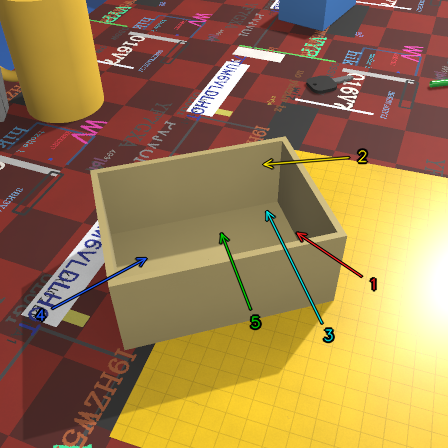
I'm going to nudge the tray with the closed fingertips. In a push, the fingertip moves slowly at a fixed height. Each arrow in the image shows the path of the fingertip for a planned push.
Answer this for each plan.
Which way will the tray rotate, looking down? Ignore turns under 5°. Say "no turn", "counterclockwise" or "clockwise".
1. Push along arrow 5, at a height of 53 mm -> no turn
